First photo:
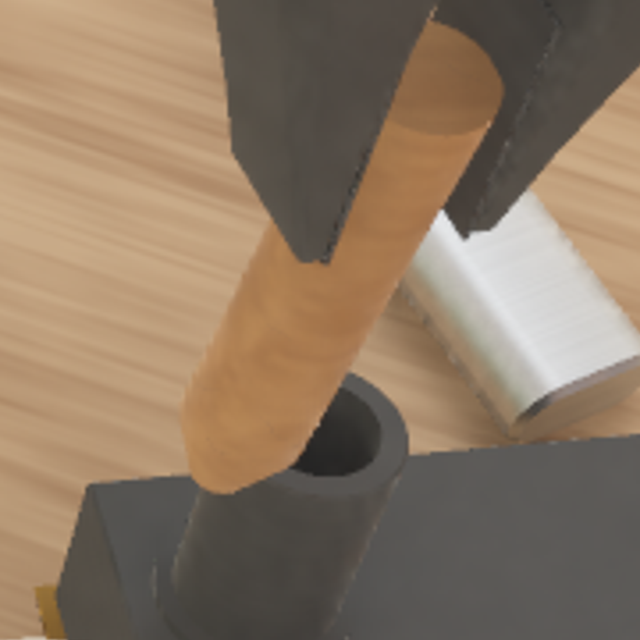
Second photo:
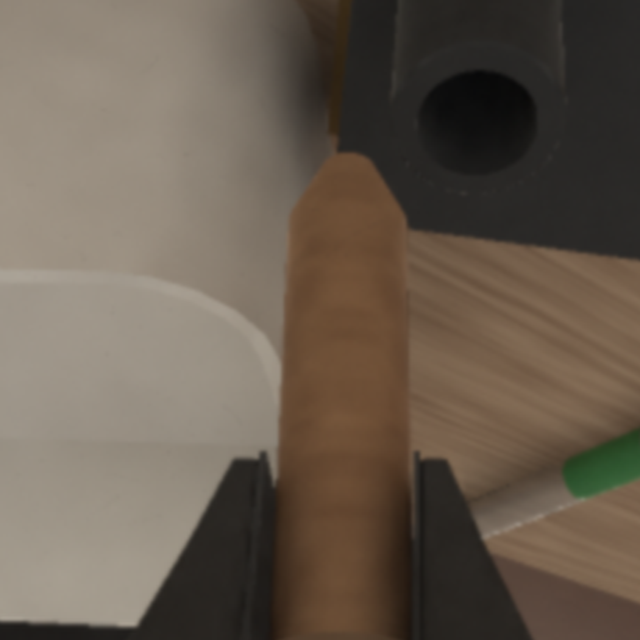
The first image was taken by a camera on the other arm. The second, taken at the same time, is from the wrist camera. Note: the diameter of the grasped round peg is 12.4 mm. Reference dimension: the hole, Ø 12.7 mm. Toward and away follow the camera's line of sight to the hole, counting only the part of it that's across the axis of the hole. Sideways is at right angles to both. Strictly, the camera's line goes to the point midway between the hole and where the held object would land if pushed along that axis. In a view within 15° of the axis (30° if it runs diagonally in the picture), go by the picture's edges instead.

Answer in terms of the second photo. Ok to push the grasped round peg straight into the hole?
No. Tilt the grasped round peg's back end 3° to the left and 5° nearer to the camera, pivoting on its tip. Shift the grasped round peg 13.3 mm to the right and 4.7 mm nearer to the camera. Then slide it straight in.

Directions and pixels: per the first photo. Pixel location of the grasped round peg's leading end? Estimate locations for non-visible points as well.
(218, 468)

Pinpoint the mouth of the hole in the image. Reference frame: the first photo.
(319, 428)

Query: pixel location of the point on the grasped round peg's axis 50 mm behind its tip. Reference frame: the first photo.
(410, 107)

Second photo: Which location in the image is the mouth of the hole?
(477, 125)

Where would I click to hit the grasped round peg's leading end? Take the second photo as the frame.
(348, 173)

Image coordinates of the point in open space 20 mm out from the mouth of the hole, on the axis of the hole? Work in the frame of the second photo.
(475, 268)

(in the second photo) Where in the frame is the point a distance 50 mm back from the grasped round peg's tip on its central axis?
(341, 615)

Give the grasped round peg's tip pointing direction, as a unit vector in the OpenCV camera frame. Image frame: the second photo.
[-0.01, -0.92, 0.39]

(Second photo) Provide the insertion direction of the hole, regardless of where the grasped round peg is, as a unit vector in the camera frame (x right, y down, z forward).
[0.05, -0.88, 0.47]

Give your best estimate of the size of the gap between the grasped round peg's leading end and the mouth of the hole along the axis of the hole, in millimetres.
2.7 mm

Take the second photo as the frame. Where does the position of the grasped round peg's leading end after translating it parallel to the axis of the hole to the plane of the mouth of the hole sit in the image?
(350, 156)

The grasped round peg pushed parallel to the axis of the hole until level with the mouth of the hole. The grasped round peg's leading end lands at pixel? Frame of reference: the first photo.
(211, 486)

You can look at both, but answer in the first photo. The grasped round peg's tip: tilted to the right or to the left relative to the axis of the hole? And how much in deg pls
left, 6°

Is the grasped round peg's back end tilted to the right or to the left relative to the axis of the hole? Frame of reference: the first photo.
right
